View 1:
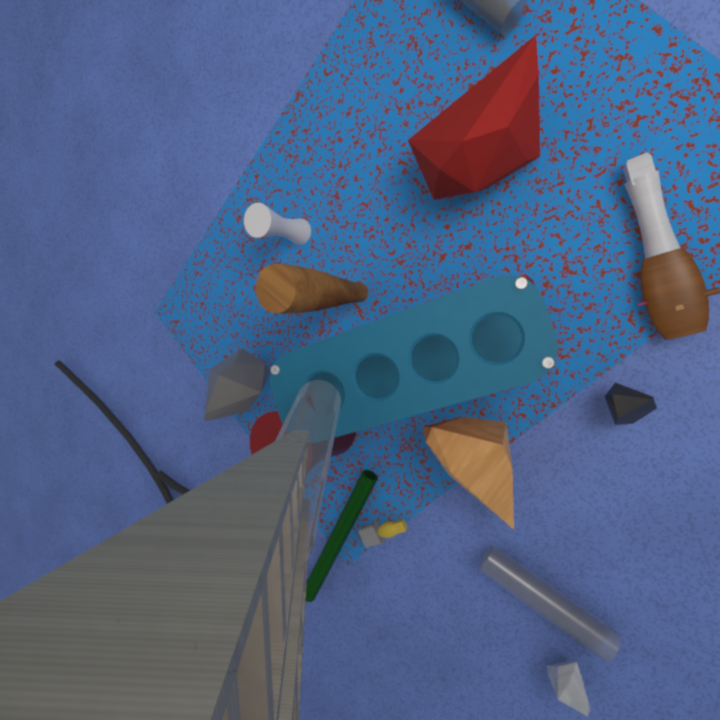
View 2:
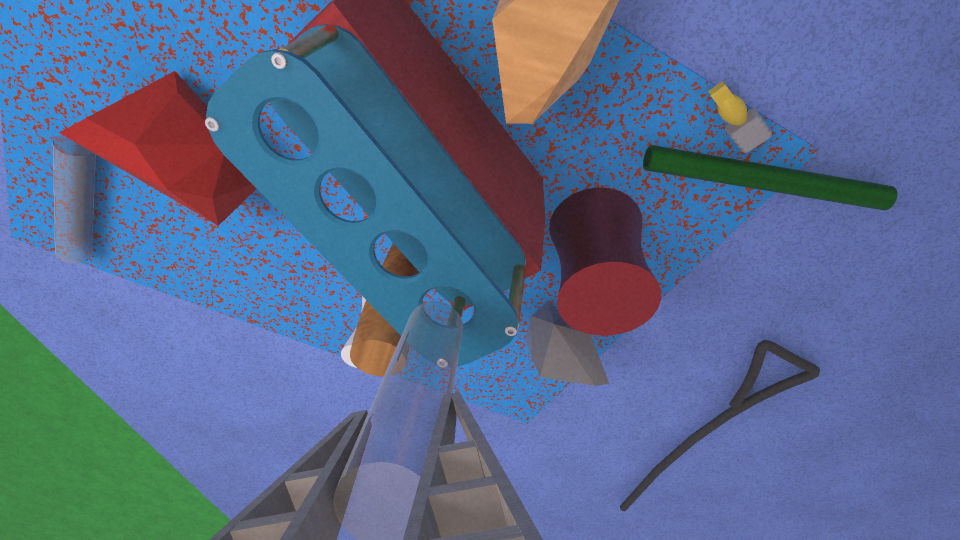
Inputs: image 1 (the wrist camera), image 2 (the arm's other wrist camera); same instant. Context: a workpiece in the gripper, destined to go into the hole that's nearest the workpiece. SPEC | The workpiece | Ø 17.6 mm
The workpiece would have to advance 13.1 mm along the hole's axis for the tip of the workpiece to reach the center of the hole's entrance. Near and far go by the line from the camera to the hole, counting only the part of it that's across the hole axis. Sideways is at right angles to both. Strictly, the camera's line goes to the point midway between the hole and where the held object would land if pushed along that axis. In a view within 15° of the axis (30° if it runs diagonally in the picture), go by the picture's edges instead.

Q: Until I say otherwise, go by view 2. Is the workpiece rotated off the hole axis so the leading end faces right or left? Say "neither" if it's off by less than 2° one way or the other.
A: neither
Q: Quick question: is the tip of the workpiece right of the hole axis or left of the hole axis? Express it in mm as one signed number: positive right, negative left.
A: -2.1
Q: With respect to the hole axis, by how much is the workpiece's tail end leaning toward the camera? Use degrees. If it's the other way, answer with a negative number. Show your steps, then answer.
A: Leading end at (435, 325)
50 mm back along its center line: (412, 408)
If it were straight, that would be at (392, 459)
The difference has a component of 43.6 px toward the camera
At about 2.66 px/mm, that's 43.6 / 2.66 = 16.4 mm
Its tail end leans asin(16.4 / 50) = 19° that way, so its leading end points away from the camera
Answer: 19
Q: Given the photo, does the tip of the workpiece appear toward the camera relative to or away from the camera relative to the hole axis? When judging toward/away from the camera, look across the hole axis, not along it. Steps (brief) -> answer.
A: View 2: leading end at (435, 325), hole at (447, 310)
View 1: leading end at (319, 399), hole at (322, 393)
Let g be the gap along the axis, d the offset away from view 2's camera, and s the offset to the right in view 2
s ≈ -2.1 mm
In view 2 it looks 5.9 mm out along the axis: 0.65 g + 0.76 d + 0.01 s = 5.9
In view 1 it looks 1.7 mm across the axis (down is positive): -0.84 d + 0.54 s = 1.7
Solving: g = 13.1 mm, d = -3.4 mm
Answer: toward
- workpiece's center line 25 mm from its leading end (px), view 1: (310, 426)
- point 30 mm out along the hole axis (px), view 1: (291, 407)
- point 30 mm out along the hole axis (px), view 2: (428, 372)
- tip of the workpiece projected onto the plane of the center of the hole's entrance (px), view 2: (443, 301)
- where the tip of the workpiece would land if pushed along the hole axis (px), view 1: (331, 394)
